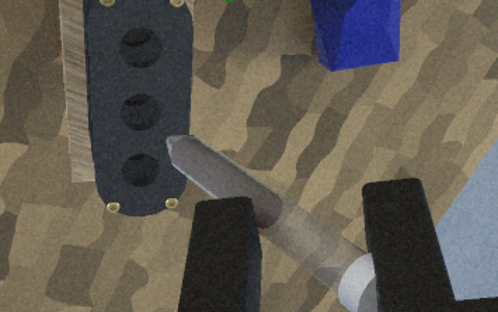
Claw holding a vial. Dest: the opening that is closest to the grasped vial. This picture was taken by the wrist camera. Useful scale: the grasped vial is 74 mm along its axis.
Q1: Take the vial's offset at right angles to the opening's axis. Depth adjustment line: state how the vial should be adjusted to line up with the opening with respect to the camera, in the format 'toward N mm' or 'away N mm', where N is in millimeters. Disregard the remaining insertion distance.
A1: toward 5.3 mm
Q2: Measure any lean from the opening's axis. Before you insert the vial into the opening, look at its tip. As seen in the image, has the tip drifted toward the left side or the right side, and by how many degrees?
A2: The left side, 21 degrees
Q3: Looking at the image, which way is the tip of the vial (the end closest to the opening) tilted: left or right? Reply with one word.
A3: left
